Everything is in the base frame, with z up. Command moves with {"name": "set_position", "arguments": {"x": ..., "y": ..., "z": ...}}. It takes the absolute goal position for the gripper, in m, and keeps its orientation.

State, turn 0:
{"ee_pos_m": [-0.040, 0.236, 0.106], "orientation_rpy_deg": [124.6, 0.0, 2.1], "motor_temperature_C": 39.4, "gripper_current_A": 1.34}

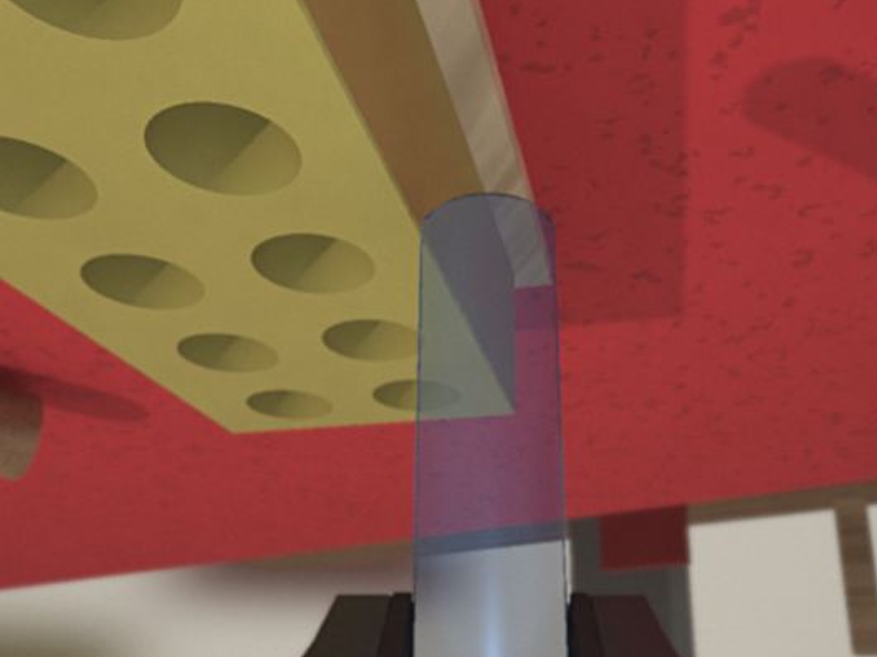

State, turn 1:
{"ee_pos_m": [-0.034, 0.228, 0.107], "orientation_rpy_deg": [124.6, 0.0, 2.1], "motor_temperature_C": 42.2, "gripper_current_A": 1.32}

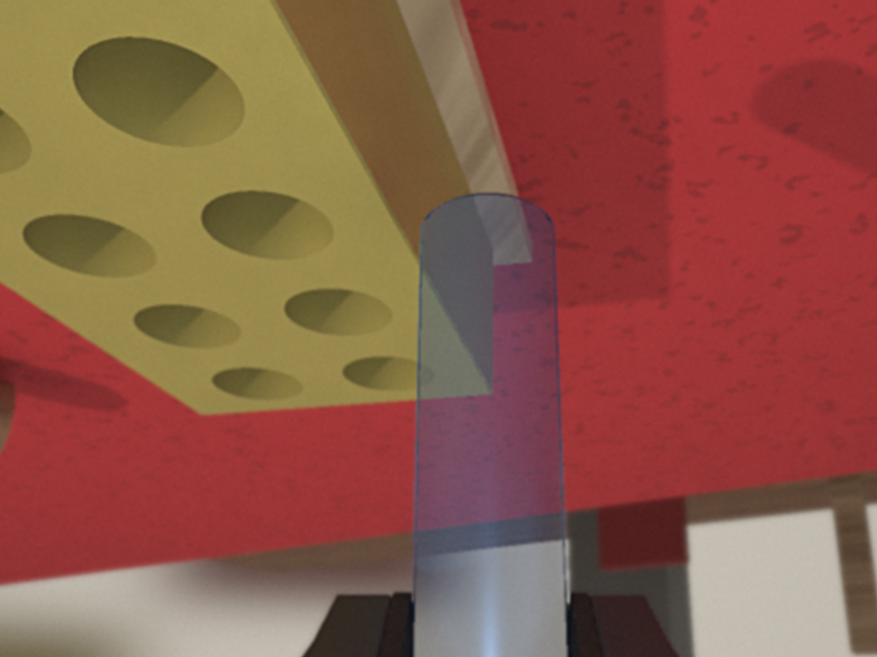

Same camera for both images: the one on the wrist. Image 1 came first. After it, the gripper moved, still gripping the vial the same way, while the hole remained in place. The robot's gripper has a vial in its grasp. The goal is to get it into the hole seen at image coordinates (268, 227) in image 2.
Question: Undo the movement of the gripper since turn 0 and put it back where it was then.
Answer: {"name": "set_position", "arguments": {"x": -0.040, "y": 0.236, "z": 0.106}}
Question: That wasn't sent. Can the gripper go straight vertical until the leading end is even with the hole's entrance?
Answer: {"name": "set_position", "arguments": {"x": -0.034, "y": 0.228, "z": 0.100}}
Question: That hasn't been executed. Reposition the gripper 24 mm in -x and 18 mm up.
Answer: {"name": "set_position", "arguments": {"x": -0.058, "y": 0.228, "z": 0.125}}
